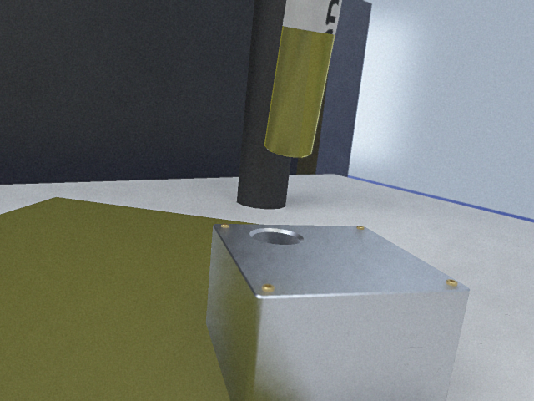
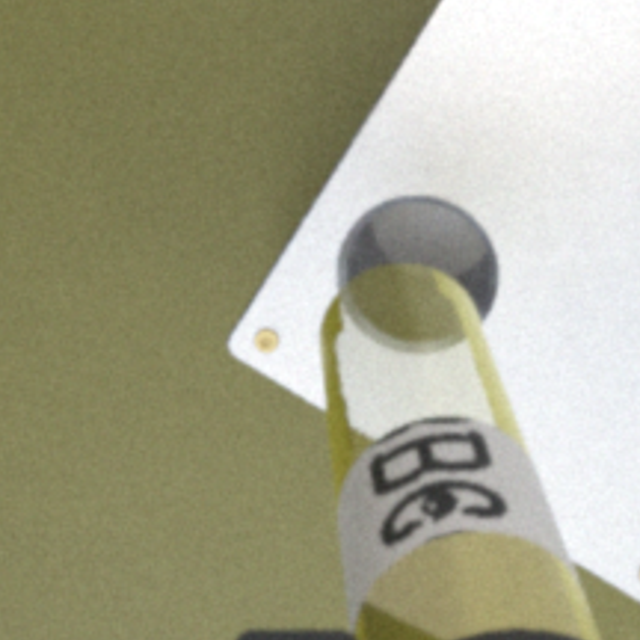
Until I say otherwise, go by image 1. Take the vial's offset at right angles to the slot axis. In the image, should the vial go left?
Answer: Yes
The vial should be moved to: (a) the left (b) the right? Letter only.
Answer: a
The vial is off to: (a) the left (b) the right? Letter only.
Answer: b
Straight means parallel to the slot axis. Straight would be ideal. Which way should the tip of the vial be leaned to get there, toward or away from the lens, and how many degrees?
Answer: Toward the lens, 10°
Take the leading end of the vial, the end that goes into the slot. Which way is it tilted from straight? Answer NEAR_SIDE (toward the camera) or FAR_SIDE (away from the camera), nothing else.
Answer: FAR_SIDE
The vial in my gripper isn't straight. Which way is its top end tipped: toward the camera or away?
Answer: Toward the camera.
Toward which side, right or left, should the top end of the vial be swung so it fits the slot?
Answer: left
